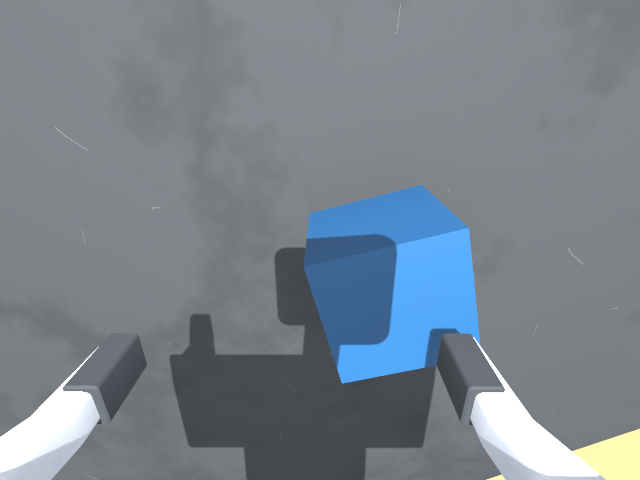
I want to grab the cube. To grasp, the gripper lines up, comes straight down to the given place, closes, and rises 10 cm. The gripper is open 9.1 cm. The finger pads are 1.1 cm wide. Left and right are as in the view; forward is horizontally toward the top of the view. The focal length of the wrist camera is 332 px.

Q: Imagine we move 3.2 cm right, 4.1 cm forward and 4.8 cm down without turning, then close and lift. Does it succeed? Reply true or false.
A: false
